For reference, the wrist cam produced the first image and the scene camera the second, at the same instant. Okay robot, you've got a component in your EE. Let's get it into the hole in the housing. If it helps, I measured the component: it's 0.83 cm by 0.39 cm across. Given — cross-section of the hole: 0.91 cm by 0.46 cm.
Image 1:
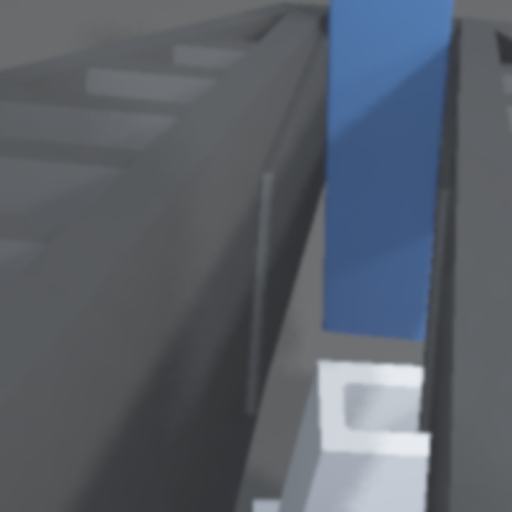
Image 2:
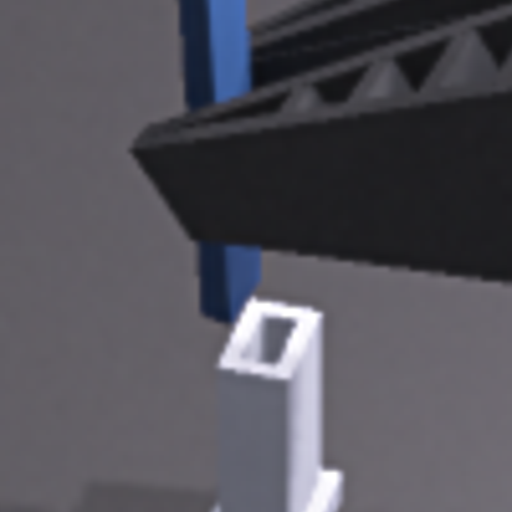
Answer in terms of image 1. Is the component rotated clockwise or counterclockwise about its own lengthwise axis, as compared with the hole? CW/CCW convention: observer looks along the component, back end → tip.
clockwise

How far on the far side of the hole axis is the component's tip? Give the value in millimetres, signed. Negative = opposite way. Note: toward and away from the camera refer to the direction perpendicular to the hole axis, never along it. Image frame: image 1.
2.4

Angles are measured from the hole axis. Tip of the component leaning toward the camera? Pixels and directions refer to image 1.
No

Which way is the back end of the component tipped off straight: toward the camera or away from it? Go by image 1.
The back end is tipped toward the camera.

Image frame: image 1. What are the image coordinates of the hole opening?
[397, 408]

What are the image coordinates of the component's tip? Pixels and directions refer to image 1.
[375, 316]

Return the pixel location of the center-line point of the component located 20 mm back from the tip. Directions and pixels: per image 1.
[383, 152]

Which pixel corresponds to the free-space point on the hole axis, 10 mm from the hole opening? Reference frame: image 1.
[421, 336]

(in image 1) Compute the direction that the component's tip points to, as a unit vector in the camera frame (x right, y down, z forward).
[-0.03, 0.77, 0.64]

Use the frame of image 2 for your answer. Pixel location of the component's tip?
[231, 297]

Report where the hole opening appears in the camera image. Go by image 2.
[269, 339]

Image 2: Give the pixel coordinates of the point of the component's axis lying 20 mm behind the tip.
[223, 169]

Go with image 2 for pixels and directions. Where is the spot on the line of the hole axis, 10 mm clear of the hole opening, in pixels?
[269, 269]

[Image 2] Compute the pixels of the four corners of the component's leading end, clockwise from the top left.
[232, 268], [262, 277], [231, 326], [200, 316]

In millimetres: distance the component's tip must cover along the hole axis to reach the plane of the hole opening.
7.5 mm

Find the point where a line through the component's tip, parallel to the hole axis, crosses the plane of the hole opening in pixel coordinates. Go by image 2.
[232, 349]

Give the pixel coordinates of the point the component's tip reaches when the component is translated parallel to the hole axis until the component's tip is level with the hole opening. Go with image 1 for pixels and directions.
[358, 371]
